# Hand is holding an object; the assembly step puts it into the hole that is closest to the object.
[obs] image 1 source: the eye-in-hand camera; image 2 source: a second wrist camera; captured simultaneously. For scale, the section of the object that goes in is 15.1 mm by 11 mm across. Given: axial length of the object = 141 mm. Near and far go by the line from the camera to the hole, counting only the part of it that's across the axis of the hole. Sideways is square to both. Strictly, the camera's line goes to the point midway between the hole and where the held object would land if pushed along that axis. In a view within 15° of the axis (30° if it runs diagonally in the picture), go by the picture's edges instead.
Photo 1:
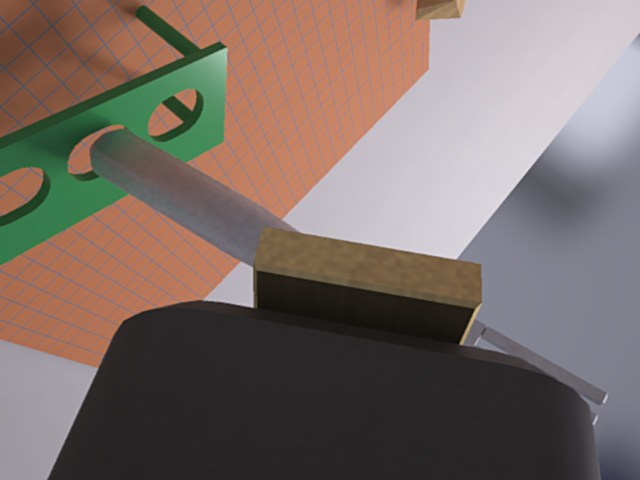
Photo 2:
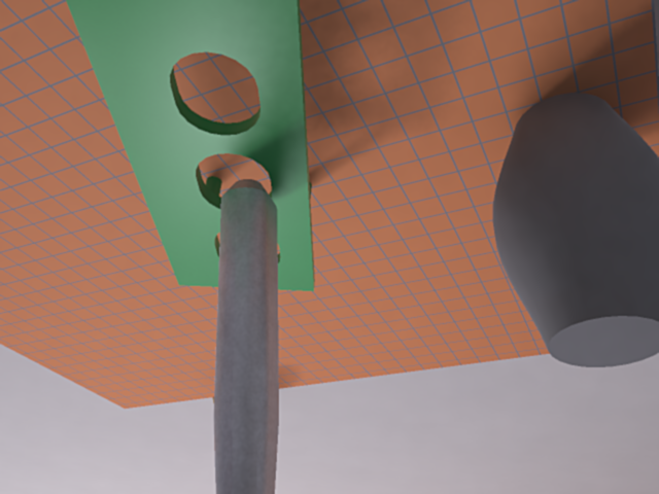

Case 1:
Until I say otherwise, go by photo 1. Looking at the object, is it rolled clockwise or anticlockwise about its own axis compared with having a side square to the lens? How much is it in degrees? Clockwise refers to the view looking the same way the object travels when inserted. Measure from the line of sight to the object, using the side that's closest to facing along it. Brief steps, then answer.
Across its leading end, its midline runs from (90, 156) to (113, 135)
Square to the camera, that would run from (93, 159) to (110, 132)
So it's rolled about 21° clockwise
Answer: 21 degrees clockwise
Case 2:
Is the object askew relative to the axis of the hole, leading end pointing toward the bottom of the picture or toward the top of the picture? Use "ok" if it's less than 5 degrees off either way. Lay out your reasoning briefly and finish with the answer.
Leading end at (102, 145)
50 mm back along its center line: (242, 228)
If it were straight, that would be at (220, 257)
The difference has a component of 36.2 px toward the top of the picture
At about 4.0 px/mm, that's 36.2 / 4.0 = 9.0 mm
Its rear end leans asin(9.0 / 50) = 10° that way, so its leading end points toward the bottom of the picture
Answer: down
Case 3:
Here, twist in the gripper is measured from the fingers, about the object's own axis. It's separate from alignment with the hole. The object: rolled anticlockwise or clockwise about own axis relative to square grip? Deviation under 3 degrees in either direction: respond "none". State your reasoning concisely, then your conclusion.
Across its leading end, its midline runs from (90, 156) to (113, 135)
Square in the fingers, that would run from (89, 154) to (114, 137)
So it's rolled about 13° anticlockwise
Answer: anticlockwise
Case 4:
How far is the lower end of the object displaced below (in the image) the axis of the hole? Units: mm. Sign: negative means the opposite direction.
-1.7
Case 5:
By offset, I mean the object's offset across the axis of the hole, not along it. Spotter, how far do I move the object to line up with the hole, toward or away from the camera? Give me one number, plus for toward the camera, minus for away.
-3.3 mm
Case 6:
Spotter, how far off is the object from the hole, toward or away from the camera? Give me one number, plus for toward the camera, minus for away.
+3.3 mm
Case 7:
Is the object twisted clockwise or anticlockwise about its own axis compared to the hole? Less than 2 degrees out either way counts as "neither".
anticlockwise
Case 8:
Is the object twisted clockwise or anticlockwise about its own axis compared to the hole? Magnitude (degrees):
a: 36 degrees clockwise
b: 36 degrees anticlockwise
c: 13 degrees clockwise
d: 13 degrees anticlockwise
d
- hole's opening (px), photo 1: (101, 153)
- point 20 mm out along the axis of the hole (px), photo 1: (145, 195)
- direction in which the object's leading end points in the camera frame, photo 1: [-0.82, -0.47, 0.33]
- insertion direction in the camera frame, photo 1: [-0.71, -0.61, 0.34]
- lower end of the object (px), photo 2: (249, 189)
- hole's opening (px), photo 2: (234, 185)
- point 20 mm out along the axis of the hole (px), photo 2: (220, 258)
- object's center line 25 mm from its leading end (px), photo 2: (248, 291)
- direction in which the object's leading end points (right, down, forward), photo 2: [-0.04, -0.90, 0.43]
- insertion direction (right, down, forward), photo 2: [0.06, -0.82, 0.57]
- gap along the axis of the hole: 1.0 mm
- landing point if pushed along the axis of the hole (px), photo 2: (250, 186)
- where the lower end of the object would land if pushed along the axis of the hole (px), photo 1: (100, 143)
